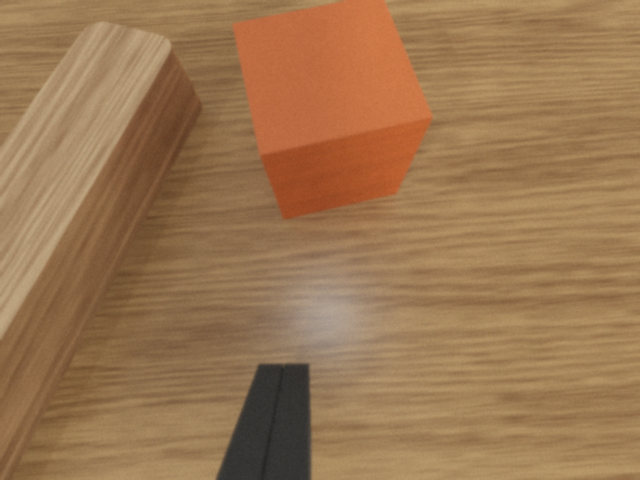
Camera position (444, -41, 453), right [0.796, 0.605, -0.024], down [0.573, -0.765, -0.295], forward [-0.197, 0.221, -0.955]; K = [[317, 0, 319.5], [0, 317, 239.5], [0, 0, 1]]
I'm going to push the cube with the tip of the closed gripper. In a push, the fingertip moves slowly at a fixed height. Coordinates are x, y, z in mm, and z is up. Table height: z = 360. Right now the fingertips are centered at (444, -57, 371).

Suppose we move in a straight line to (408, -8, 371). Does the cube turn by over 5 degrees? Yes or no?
Yes

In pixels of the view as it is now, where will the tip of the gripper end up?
(296, 163)
